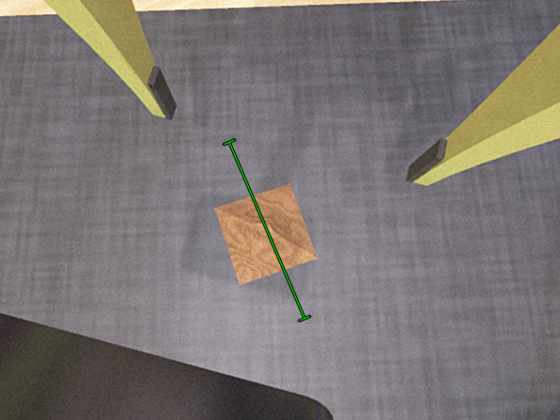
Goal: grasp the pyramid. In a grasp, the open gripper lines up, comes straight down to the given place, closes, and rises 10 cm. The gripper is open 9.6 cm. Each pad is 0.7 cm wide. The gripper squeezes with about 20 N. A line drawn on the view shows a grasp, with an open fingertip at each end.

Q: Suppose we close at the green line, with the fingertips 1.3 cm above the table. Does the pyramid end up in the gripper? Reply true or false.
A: false
